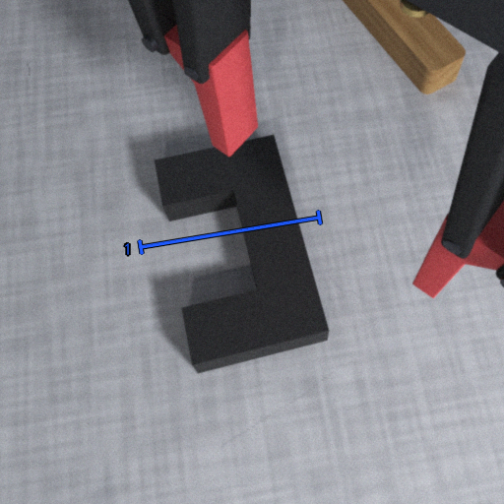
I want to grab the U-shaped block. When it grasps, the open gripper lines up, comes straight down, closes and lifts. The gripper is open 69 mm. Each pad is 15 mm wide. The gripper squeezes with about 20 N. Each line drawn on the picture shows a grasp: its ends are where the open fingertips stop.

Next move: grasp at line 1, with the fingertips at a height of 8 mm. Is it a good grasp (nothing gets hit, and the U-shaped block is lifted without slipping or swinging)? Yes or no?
Yes
